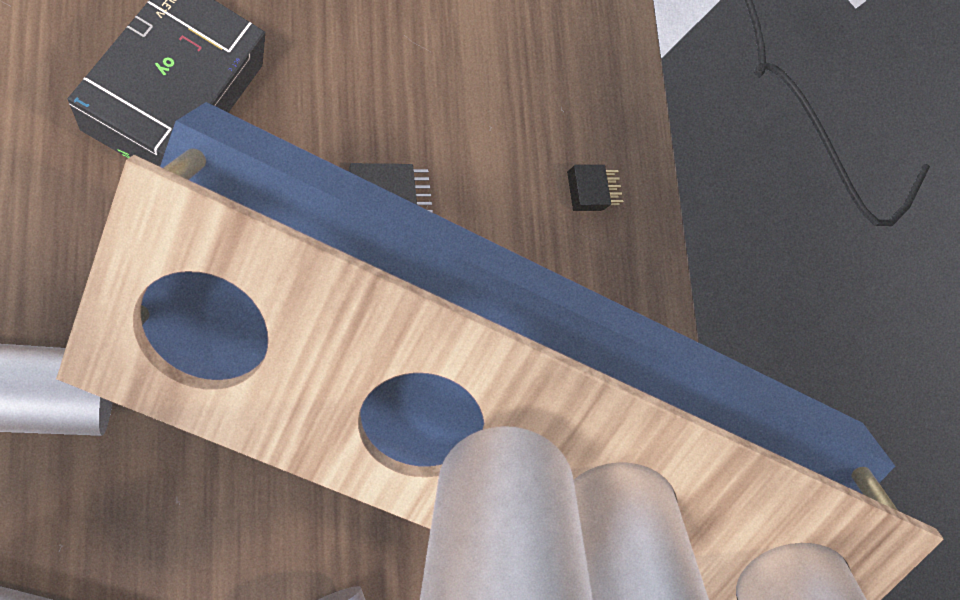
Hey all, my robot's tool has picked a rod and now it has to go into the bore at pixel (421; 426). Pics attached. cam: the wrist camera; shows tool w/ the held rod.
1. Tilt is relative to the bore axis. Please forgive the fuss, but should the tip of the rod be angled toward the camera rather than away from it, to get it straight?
Yes
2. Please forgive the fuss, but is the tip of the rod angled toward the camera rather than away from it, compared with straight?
No
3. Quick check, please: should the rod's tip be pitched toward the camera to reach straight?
Yes
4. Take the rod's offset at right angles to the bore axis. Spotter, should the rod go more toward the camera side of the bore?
Yes
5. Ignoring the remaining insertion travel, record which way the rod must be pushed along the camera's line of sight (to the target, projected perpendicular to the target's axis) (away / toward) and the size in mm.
Toward, 1.2 mm
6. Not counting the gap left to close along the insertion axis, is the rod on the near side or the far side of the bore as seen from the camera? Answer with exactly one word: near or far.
far
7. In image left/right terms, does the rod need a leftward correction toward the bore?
Yes
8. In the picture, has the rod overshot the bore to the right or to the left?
It has overshot to the right.
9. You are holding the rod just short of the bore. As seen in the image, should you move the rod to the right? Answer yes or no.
No
